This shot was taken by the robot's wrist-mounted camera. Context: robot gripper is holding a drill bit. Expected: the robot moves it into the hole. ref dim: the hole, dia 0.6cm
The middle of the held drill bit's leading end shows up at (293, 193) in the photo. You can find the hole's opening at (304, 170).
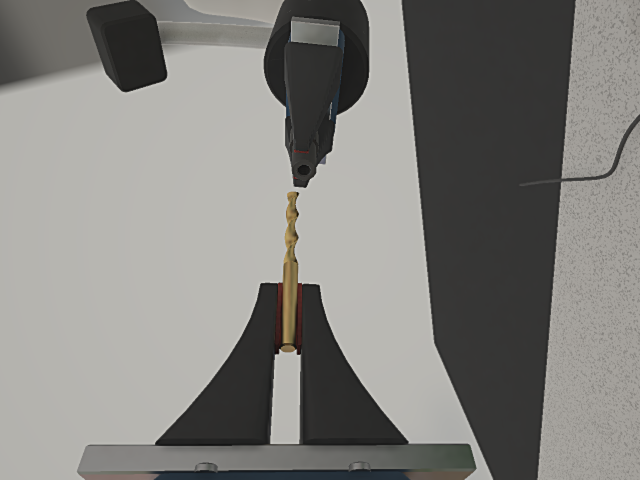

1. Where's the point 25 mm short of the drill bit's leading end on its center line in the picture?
(291, 234)
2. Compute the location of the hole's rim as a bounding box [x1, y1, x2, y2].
[297, 165, 310, 175]
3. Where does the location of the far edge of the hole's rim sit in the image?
(303, 175)
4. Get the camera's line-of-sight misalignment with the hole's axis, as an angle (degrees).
35
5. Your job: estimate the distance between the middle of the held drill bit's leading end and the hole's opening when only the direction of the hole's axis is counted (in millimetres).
21.8
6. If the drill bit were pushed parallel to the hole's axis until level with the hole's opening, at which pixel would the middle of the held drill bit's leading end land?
(294, 164)
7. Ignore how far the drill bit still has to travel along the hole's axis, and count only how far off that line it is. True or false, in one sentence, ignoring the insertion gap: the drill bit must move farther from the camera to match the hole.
True, it must move farther from the camera.
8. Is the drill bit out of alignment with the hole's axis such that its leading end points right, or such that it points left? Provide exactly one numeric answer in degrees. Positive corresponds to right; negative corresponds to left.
0
